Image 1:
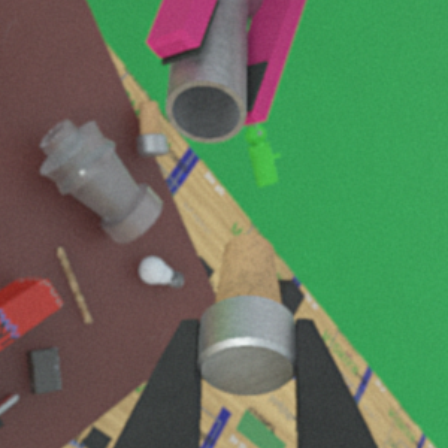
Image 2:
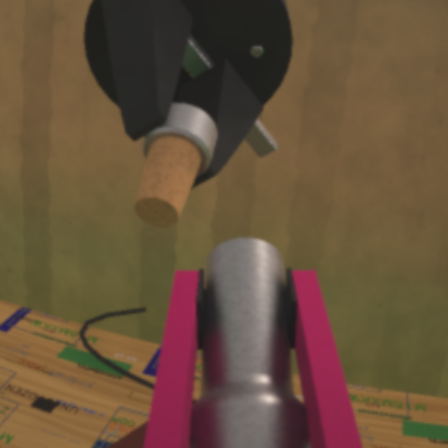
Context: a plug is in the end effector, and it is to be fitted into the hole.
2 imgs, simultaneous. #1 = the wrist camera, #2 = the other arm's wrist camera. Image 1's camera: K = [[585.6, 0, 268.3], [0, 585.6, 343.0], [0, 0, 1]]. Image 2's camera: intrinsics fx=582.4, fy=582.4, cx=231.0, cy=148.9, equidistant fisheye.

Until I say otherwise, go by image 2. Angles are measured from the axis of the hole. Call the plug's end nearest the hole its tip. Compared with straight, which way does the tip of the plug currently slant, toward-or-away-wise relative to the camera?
Away from the camera
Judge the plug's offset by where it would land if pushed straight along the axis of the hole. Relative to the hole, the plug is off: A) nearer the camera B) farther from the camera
B
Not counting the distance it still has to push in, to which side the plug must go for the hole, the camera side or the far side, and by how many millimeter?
To the camera side, 6.6 mm.
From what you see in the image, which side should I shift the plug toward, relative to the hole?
The right
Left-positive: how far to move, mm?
-22.6 mm
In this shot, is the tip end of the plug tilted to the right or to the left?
It's tilted to the left.
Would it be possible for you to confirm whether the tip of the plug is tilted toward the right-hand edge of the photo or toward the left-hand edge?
It is tilted toward the left-hand edge.
